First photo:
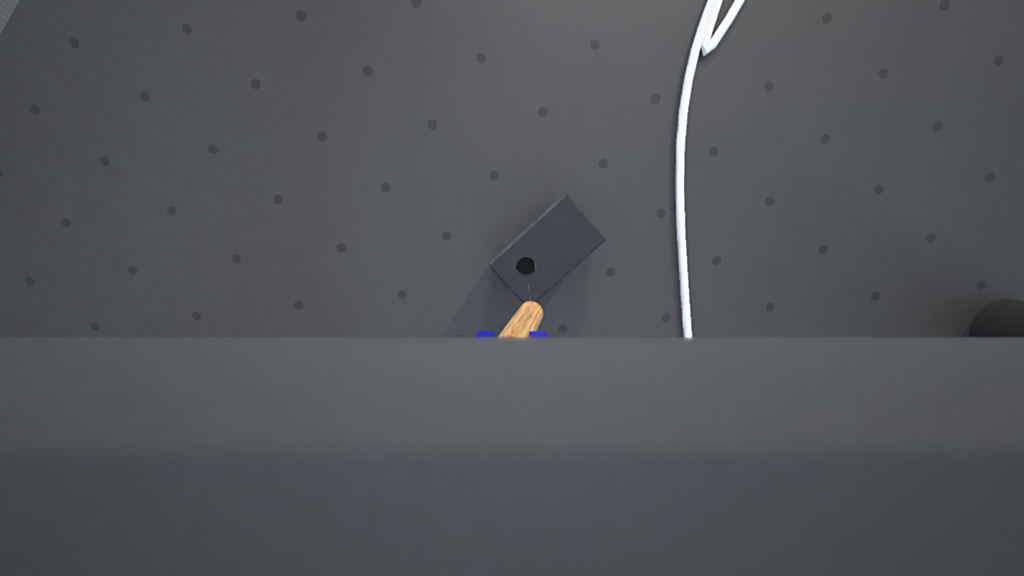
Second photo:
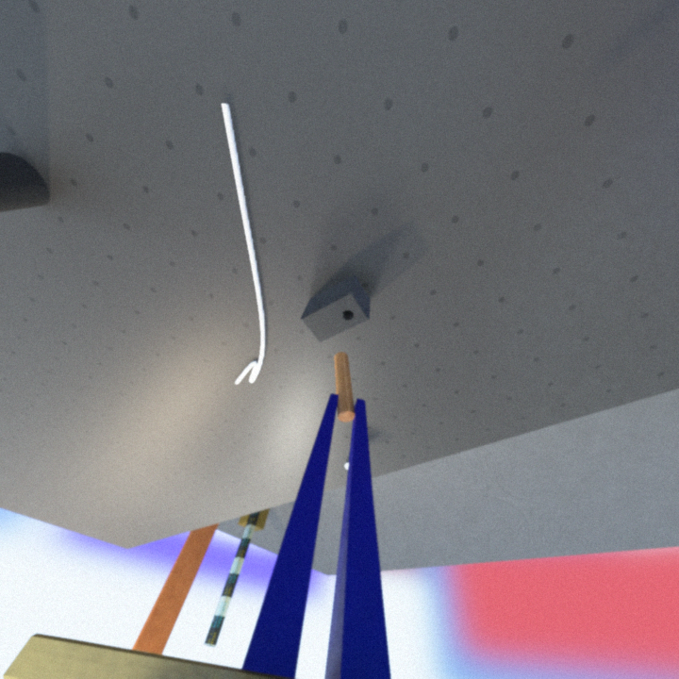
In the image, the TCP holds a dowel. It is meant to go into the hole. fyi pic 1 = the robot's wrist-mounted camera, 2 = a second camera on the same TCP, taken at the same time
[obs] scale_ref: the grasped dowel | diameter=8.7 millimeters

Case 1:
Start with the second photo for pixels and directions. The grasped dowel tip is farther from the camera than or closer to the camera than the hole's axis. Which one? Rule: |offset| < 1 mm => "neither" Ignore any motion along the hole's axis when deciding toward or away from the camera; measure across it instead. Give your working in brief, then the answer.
Tip at (341, 357), hole at (347, 315)
Gap along the axis ≈ 66.4 mm
Pushed straight in, it lands at (350, 306)
Its miss has a component of 9.5 px closer to the camera
Scale that way ≈ 1.01 px/mm
Offset = 9.5 / 1.01 = 9.4 mm
Answer: Closer
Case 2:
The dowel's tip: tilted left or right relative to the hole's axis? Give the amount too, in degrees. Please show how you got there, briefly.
Tip at (341, 357)
30 mm back along its center line: (344, 394)
If it were straight, that would be at (334, 393)
The difference has a component of 10.0 px right
At about 1.87 px/mm, that's 10.0 / 1.87 = 5.3 mm
Its back end leans asin(5.3 / 30) = 10° that way, so its tip points left
Answer: 10° left
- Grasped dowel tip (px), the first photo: (530, 313)
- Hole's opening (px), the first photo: (525, 266)
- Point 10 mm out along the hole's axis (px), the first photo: (526, 269)
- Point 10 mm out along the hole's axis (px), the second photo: (346, 321)
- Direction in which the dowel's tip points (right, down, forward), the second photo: [-0.08, -0.60, 0.80]
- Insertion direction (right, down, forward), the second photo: [0.10, -0.58, 0.81]
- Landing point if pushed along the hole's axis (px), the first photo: (525, 285)
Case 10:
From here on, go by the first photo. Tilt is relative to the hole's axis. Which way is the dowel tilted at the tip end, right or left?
Right
